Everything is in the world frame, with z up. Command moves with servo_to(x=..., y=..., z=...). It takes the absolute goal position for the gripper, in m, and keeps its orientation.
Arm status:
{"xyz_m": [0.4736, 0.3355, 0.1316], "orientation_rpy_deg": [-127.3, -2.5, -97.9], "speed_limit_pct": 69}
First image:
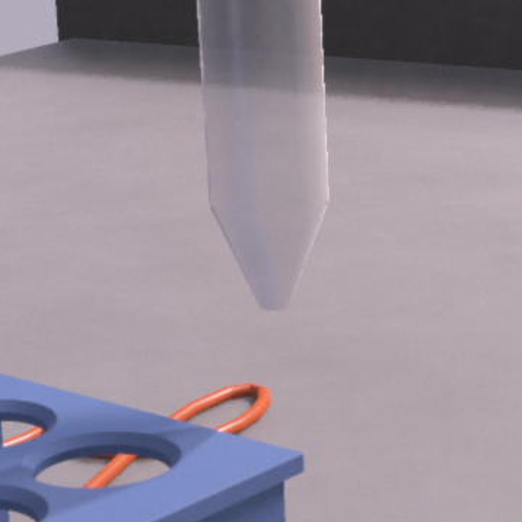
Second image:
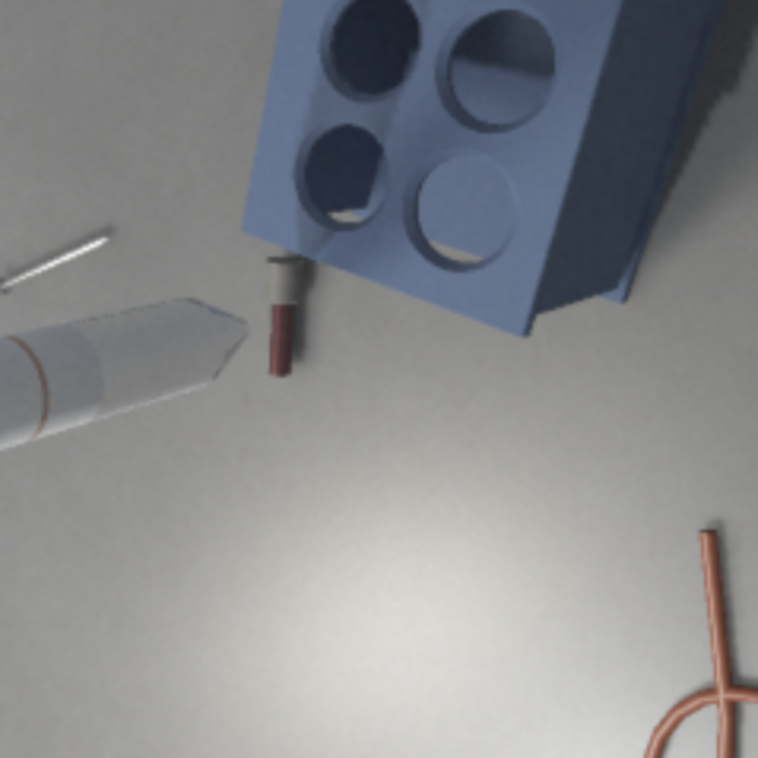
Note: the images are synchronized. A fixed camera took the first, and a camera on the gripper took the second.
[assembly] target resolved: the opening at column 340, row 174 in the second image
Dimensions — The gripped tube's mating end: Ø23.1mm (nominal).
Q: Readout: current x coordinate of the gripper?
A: 0.4736
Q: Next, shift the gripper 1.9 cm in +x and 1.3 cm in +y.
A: servo_to(x=0.4926, y=0.3485, z=0.1316)
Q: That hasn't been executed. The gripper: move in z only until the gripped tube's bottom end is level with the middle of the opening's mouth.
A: servo_to(x=0.4736, y=0.3355, z=0.1114)
